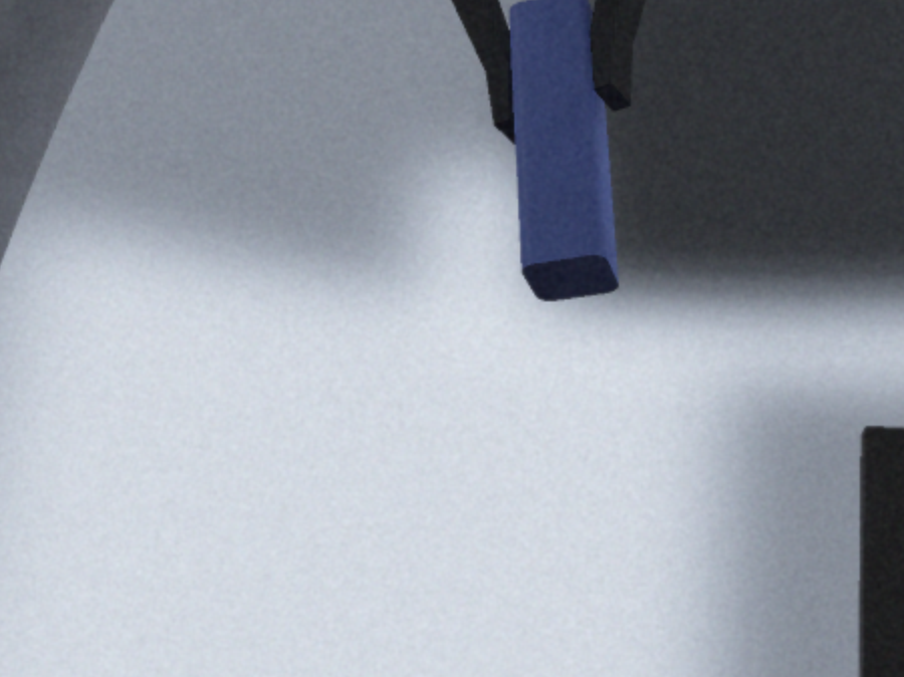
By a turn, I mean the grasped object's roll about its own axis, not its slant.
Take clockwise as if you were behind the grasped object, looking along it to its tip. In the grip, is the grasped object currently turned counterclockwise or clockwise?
Counterclockwise

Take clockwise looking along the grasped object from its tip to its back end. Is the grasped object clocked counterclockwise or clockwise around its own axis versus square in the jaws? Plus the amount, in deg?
Clockwise, 15 deg

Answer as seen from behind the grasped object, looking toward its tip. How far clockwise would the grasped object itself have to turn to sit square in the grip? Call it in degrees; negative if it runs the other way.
15

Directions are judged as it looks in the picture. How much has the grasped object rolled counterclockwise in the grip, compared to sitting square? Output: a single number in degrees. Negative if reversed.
-15
